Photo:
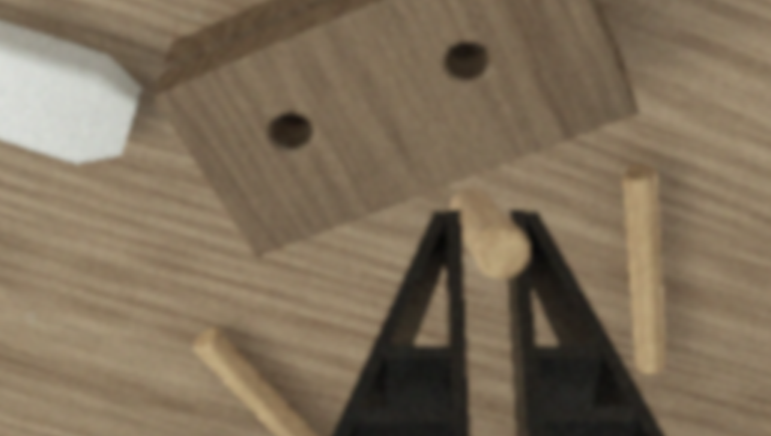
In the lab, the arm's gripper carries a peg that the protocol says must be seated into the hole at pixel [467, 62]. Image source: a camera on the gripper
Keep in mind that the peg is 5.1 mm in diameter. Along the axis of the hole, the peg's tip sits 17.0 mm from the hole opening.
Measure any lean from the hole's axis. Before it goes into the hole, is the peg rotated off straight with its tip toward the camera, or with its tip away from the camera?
It's rotated with its tip away from the camera.
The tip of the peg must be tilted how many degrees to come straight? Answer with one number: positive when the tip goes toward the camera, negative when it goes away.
+29.1°
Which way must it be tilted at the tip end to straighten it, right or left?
right
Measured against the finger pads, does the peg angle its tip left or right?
Left
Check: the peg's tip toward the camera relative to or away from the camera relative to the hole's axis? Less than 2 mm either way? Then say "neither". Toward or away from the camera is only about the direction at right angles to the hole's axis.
Away
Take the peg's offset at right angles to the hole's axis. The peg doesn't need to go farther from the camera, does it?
No, it doesn't.
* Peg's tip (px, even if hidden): x=470, y=207
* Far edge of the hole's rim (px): x=469, y=82
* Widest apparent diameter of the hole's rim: 45 px
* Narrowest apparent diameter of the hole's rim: 39 px
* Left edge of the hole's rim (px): x=445, y=64
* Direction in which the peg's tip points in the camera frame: [-0.03, -0.08, 1.00]
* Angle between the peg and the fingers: 40.1 degrees
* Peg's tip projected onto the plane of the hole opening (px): x=465, y=134
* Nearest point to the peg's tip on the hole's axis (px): x=473, y=131
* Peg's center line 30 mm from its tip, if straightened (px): x=483, y=372
